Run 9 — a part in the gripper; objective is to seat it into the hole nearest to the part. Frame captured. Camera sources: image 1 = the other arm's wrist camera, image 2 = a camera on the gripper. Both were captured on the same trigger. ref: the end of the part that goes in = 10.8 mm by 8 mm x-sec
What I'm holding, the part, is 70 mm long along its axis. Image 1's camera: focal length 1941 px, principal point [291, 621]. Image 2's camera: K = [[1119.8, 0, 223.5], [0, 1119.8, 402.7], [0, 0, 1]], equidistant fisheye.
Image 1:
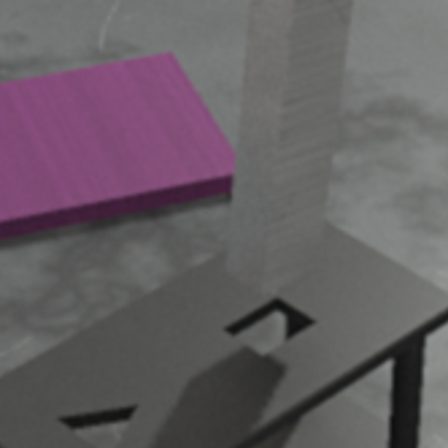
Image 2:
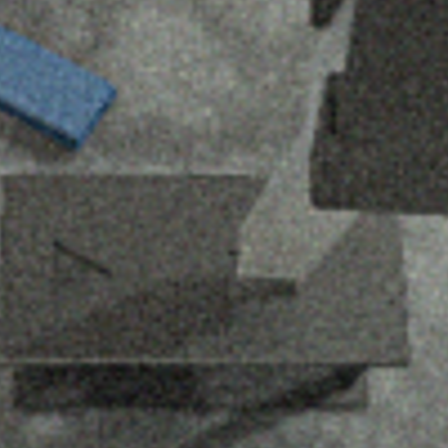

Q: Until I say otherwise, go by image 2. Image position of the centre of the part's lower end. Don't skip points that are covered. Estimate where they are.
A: [270, 255]
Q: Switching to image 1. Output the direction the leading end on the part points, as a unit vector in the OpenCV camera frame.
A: [-0.10, 0.73, 0.67]
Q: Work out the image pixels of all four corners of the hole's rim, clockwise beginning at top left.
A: [222, 329], [277, 296], [317, 321], [262, 355]
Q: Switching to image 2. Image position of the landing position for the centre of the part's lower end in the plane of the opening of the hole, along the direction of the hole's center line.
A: [263, 274]
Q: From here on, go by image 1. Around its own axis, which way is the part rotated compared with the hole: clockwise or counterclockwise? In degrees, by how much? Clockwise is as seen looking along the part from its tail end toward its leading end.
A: Clockwise, 3 degrees
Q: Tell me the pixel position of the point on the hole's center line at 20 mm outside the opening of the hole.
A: [269, 209]
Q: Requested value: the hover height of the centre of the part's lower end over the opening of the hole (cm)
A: 0.9 cm
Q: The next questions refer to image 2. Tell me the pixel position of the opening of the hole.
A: [262, 273]
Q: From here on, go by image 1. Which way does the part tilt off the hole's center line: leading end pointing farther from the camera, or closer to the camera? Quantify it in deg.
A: Closer, 3 degrees
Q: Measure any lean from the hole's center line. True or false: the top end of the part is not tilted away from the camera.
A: False
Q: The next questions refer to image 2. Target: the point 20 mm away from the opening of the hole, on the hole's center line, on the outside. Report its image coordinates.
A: [278, 229]
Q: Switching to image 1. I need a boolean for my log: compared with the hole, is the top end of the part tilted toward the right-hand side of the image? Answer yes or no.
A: yes
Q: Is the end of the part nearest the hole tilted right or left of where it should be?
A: left
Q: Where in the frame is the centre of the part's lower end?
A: [270, 275]
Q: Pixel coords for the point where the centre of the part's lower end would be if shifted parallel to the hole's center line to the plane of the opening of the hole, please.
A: [271, 325]
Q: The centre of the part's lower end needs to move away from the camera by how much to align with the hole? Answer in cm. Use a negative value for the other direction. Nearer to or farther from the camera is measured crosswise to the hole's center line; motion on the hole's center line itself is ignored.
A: 0.0
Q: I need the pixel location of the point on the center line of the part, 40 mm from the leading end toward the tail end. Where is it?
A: [300, 11]
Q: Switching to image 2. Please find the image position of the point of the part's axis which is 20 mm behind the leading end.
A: [302, 211]
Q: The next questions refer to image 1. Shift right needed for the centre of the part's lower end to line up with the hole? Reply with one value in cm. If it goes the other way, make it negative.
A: 0.0
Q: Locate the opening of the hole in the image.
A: [270, 325]
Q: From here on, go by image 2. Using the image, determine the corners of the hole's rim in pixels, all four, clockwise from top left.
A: [229, 250], [294, 251], [296, 297], [230, 297]
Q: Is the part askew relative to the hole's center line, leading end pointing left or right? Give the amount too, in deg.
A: Left, 7 degrees
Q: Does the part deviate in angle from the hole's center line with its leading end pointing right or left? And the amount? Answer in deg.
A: Left, 7 degrees
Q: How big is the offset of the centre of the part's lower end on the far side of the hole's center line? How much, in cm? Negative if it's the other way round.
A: 0.0
